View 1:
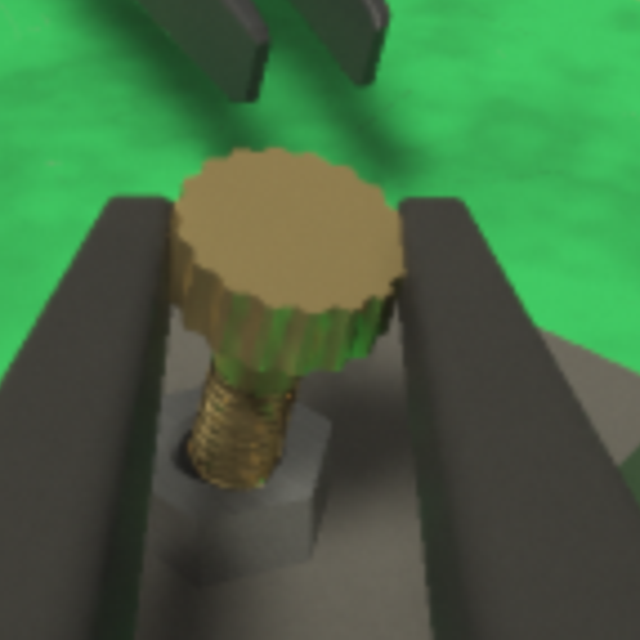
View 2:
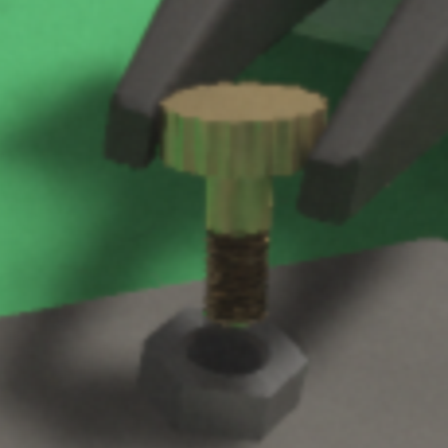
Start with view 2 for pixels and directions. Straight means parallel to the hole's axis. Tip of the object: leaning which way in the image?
Right
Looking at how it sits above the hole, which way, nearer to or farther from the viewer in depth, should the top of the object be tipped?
Toward the viewer
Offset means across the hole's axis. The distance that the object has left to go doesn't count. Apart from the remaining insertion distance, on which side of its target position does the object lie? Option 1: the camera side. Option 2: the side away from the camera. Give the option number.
2
